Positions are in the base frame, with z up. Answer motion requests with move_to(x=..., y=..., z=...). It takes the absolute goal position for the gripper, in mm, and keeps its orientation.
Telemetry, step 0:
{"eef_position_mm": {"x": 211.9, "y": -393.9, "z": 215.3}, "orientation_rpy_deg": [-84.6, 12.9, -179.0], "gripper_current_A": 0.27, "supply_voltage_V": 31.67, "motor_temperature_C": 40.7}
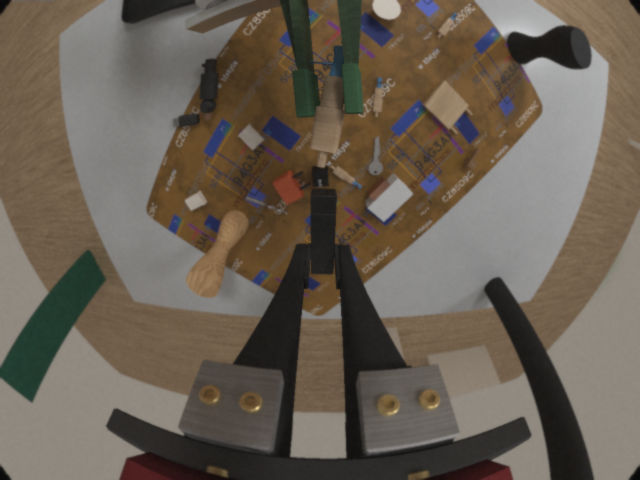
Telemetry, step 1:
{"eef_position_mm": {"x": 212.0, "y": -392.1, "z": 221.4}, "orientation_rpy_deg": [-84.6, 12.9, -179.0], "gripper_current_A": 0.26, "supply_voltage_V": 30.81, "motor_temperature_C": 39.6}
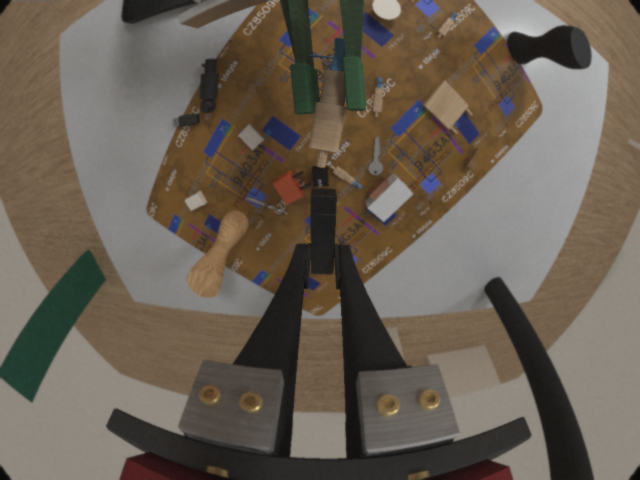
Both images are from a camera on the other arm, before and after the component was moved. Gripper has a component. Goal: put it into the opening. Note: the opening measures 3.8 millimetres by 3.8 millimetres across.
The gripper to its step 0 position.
move_to(x=211.9, y=-393.9, z=215.3)
